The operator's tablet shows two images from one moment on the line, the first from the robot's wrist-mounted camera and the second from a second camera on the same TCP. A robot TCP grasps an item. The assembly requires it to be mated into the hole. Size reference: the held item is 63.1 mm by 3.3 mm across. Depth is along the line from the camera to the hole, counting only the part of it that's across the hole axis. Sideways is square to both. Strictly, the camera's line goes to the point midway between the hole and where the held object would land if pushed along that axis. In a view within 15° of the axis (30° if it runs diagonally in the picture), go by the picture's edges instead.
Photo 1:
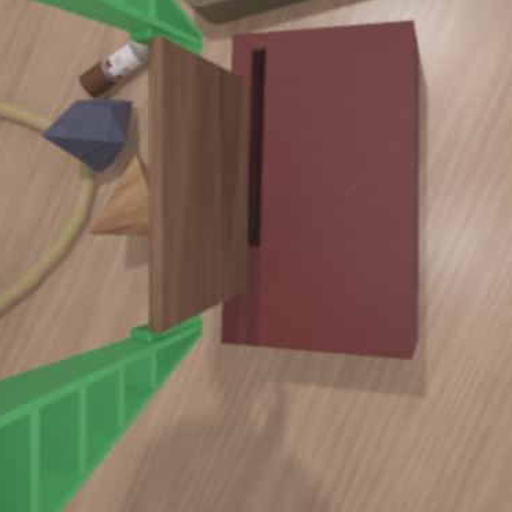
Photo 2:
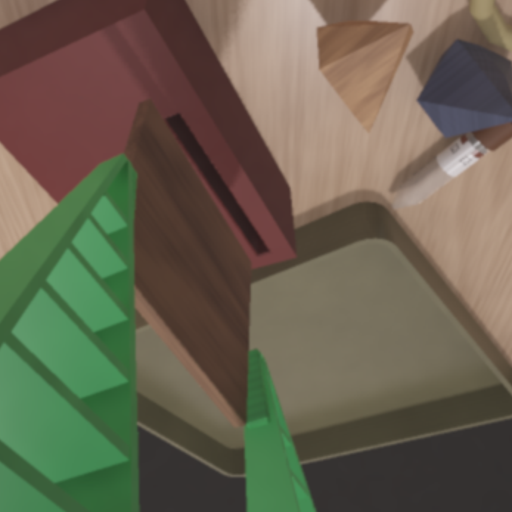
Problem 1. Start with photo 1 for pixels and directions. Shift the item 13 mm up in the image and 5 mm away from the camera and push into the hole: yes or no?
No. Swing the item's back end 5 deg up in the image and 2 deg away from the camera, pivoting on its leading end. Then make that move, and push it straight in.
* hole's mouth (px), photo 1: (255, 146)
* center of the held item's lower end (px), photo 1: (242, 184)
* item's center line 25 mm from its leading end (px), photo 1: (209, 184)
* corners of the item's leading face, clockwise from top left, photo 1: (237, 80), (247, 80), (247, 289), (237, 288)
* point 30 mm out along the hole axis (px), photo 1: (219, 128)
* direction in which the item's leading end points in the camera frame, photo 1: [0.29, 0.00, 0.96]
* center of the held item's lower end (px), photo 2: (200, 189)
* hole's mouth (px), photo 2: (222, 192)
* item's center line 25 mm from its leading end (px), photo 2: (192, 254)
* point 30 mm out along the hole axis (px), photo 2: (221, 272)
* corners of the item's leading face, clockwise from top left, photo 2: (139, 102), (150, 97), (251, 261), (241, 264)
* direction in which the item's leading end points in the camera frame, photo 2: [0.11, -0.64, 0.76]
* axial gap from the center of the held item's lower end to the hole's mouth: 11 mm
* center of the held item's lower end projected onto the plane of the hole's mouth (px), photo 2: (202, 163)
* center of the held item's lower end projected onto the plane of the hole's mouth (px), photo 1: (254, 188)

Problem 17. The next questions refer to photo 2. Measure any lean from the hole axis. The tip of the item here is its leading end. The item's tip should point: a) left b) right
a

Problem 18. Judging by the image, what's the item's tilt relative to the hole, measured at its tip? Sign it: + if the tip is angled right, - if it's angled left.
3°
